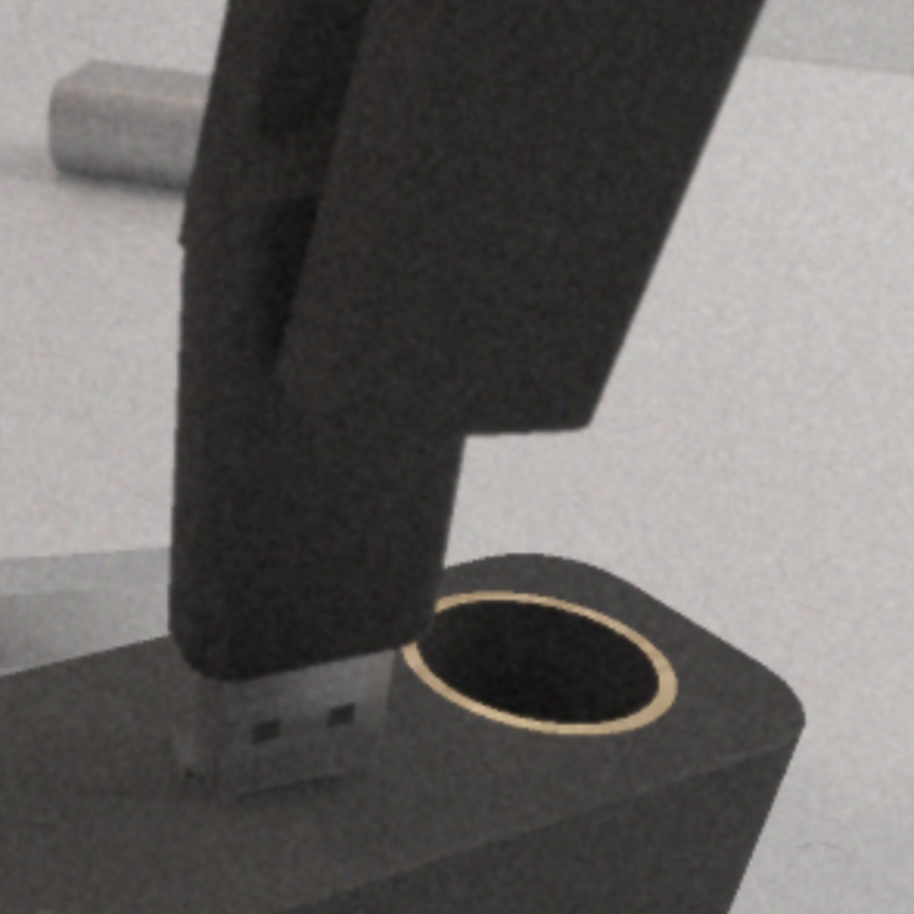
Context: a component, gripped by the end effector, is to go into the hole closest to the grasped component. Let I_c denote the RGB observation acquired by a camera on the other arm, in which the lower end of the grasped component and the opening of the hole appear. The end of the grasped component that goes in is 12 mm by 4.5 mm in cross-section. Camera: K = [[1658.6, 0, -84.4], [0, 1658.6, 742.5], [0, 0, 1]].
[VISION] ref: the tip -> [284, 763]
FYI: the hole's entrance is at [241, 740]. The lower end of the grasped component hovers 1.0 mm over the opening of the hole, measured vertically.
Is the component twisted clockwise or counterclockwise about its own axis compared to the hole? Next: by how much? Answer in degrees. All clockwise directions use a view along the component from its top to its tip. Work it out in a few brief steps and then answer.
Across its tip, its midline runs from [203, 781] to [364, 745]
Matched to the hole, that would run from [211, 793] to [354, 734]
So it's rolled about 12° clockwise
Answer: clockwise, 12°

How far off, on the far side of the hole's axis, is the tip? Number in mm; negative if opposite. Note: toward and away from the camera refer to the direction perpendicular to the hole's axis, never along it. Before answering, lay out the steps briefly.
Tip at [284, 763], hole at [241, 740]
Gap along the axis ≈ 1.0 mm
Pushed straight in, it lands at [282, 775]
Its miss has a component of 27.0 px towards the camera
Scale that way ≈ 7.93 px/mm
Offset = 27.0 / 7.93 = 3.4 mm
Answer: -3.4

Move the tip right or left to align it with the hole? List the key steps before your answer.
Tip at [284, 763], hole at [241, 740]
Gap along the axis ≈ 1.0 mm
Pushed straight in, it lands at [282, 775]
Its miss has a component of 46.0 px right
Scale that way ≈ 14.3 px/mm
Offset = 46.0 / 14.3 = 3.2 mm
Answer: left

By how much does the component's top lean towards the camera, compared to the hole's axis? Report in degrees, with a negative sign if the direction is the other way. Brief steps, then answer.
Tip at [284, 763]
20 mm back along its center line: [309, 528]
If it were straight, that would be at [332, 506]
The difference has a component of 21.0 px towards the camera
At about 7.17 px/mm, that's 21.0 / 7.17 = 2.9 mm
Its top leans asin(2.9 / 20) = 8° that way, so its tip points away from the camera
Answer: +8

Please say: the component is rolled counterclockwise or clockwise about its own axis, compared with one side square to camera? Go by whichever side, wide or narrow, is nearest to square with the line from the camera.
counterclockwise
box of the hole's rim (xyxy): [152, 705, 329, 778]
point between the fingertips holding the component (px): [368, 332]
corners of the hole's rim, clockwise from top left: [152, 743], [291, 705], [329, 738], [188, 778]
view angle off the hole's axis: 56°
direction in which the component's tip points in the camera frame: [0.07, 0.74, 0.67]
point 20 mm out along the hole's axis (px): [283, 491]
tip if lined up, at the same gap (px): [243, 729]
